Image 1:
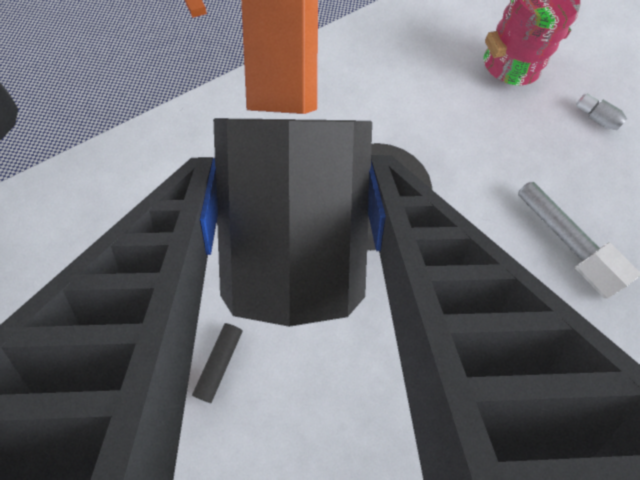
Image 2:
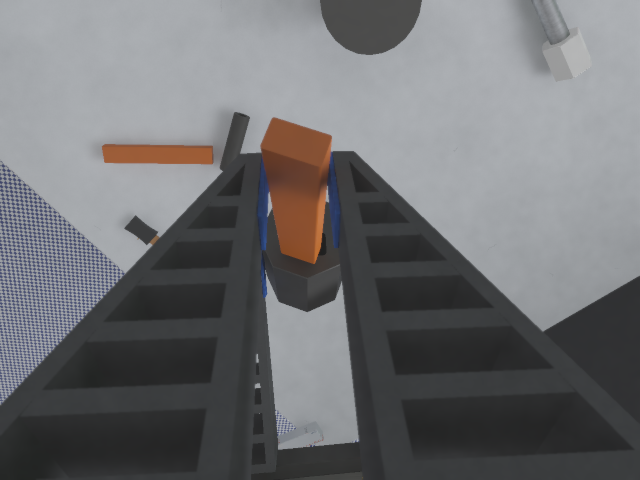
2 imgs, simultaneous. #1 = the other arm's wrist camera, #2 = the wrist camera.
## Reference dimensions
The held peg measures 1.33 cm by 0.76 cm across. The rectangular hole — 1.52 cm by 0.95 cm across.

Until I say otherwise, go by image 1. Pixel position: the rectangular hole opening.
[292, 119]
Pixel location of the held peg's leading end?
[282, 110]
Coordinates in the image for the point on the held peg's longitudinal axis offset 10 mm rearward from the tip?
[281, 59]
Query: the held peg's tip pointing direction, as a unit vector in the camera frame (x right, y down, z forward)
[-0.01, 0.92, 0.39]
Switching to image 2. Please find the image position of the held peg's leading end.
[301, 249]
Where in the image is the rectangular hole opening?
[306, 244]
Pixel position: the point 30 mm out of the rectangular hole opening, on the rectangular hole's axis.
[306, 205]
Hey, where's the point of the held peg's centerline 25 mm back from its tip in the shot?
[300, 228]
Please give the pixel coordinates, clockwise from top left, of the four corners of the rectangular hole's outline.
[285, 233], [325, 232], [326, 255], [286, 256]
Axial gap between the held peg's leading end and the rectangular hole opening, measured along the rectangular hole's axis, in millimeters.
1.9 mm
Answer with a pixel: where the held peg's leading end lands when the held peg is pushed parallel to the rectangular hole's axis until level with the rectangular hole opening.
[301, 251]
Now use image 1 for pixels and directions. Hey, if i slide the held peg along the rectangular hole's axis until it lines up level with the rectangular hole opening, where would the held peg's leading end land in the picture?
[282, 119]
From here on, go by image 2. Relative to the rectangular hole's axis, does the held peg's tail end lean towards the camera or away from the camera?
Towards
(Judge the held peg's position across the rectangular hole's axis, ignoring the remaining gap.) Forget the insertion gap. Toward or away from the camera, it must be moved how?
Away from the camera
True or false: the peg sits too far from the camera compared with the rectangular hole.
False
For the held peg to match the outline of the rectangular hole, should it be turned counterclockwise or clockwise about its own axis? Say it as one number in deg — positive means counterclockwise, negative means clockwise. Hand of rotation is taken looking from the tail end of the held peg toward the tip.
21
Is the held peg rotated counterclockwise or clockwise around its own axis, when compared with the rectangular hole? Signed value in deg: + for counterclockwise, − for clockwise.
-21
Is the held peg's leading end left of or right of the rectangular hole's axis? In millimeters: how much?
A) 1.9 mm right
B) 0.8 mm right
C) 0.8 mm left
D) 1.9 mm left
D
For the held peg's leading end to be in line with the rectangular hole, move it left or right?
Right
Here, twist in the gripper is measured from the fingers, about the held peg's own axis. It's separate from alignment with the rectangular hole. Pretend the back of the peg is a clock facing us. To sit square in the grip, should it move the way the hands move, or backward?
It should move backward, 21°.
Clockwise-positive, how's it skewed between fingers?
+21°
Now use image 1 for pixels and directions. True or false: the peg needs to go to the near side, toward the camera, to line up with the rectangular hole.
False
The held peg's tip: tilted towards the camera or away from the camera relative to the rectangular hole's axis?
Away
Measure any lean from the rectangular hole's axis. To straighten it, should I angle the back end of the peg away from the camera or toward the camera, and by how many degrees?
Away from the camera, 9 degrees
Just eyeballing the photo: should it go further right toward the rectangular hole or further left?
It should go further right.
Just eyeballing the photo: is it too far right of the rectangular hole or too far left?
It's too far left.
